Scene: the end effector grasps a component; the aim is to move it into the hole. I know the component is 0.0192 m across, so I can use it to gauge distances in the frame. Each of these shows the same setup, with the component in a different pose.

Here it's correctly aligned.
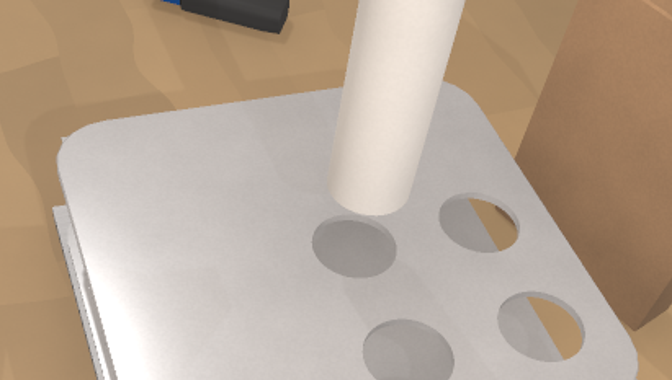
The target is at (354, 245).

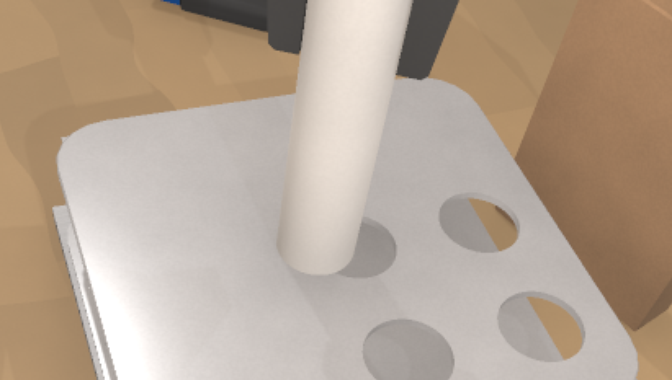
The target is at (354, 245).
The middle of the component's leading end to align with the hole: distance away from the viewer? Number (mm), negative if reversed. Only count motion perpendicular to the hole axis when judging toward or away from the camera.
3
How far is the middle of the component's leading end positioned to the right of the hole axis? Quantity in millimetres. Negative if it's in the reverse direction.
-9
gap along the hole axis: 0 mm

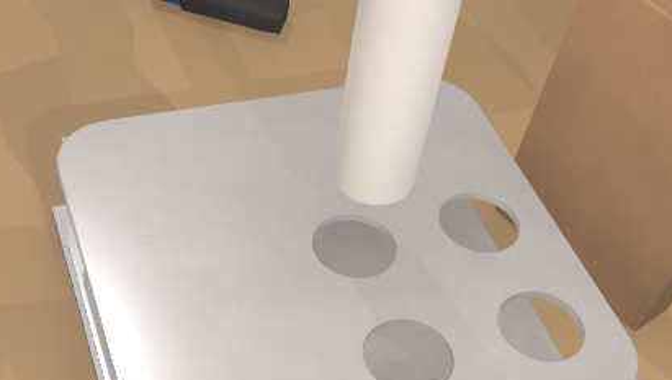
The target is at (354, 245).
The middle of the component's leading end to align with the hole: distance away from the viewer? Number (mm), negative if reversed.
-5
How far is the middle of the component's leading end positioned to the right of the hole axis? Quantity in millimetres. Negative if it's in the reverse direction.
0
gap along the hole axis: 19 mm

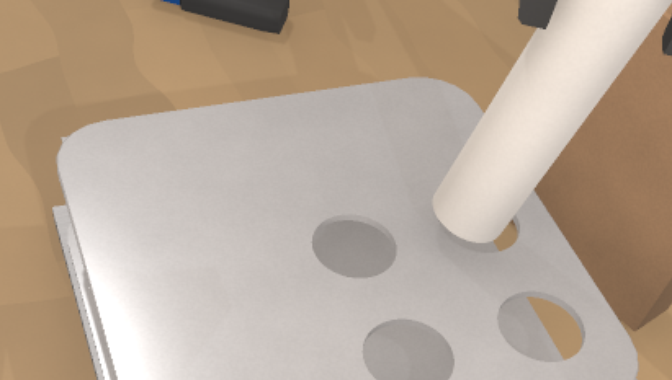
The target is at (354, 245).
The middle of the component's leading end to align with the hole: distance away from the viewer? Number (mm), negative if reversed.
-16
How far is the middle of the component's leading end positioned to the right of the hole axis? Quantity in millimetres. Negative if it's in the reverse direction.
25
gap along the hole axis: 6 mm

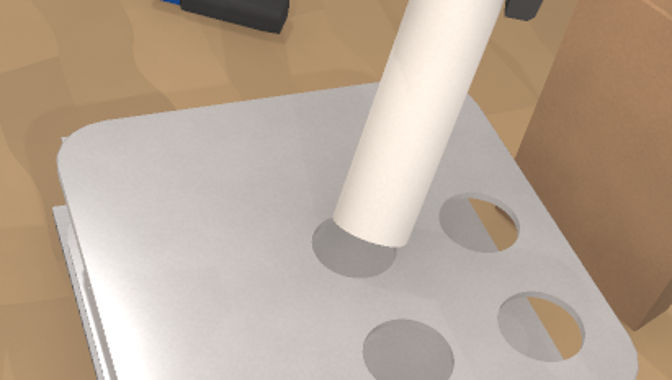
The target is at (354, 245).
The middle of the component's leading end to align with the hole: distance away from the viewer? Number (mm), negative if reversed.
-2
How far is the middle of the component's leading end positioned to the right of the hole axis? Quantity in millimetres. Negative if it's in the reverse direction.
3
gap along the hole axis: 5 mm
